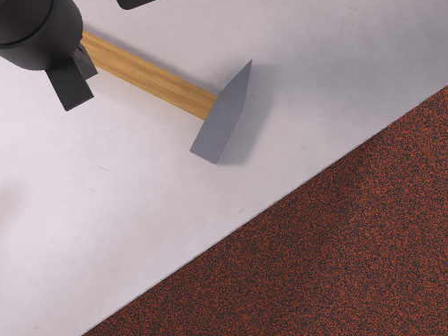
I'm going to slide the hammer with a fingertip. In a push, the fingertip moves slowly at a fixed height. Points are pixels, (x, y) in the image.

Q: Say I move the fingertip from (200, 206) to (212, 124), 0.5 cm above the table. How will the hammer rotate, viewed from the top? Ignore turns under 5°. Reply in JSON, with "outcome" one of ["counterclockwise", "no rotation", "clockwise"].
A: {"outcome": "no rotation"}
